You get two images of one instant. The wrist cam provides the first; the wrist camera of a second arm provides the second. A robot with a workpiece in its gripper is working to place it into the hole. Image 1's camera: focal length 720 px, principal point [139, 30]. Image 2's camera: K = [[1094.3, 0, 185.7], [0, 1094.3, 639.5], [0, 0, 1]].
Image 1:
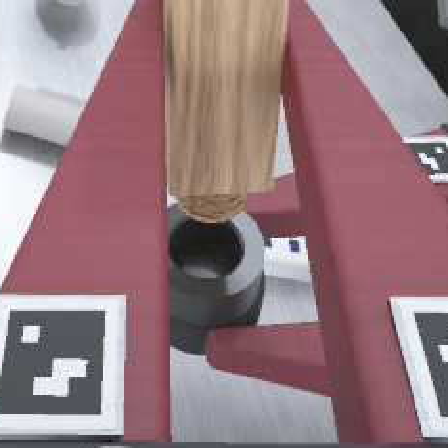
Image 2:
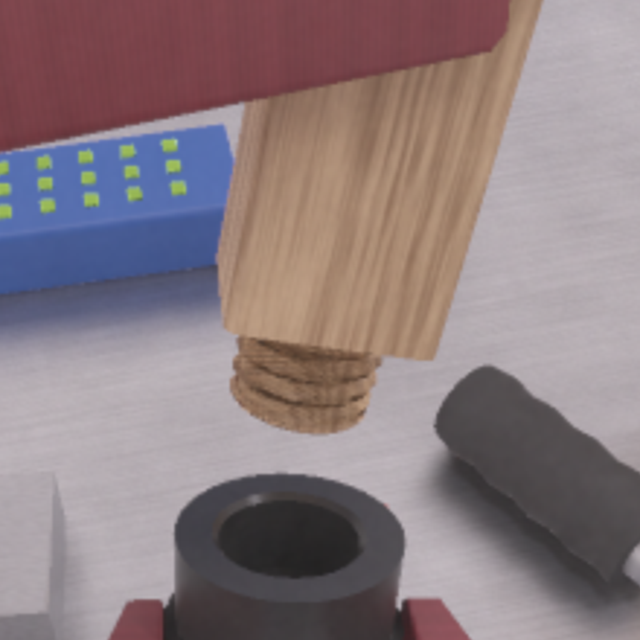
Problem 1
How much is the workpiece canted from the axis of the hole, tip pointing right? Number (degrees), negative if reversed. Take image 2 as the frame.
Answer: -9
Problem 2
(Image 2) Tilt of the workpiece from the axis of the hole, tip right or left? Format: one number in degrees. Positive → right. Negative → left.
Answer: -9
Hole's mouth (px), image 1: [205, 244]
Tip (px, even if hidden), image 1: [210, 198]
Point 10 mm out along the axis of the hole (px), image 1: [207, 219]
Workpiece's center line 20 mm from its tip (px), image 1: [214, 128]
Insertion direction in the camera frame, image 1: [0.01, 0.78, 0.63]
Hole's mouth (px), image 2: [289, 532]
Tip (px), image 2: [297, 401]
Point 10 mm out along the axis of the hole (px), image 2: [294, 460]
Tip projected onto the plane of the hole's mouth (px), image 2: [287, 533]
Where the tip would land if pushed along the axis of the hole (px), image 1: [206, 245]
